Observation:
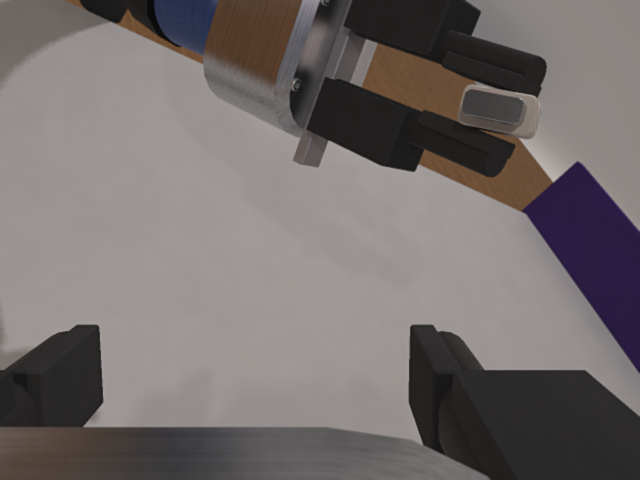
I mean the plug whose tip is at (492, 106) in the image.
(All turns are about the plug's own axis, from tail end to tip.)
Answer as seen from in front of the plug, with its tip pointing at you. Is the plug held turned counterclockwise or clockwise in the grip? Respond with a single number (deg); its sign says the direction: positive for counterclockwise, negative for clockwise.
+9.4
